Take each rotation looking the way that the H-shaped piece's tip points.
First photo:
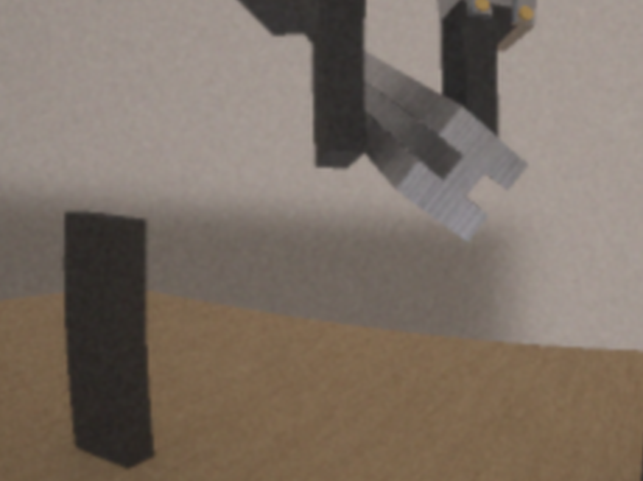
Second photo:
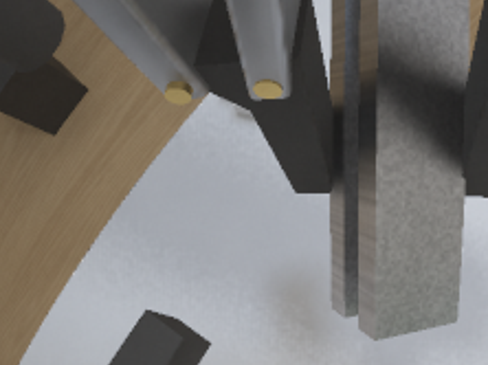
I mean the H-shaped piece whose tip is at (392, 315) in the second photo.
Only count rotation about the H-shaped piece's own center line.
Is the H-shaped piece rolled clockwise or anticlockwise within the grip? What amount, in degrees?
anticlockwise, 31°
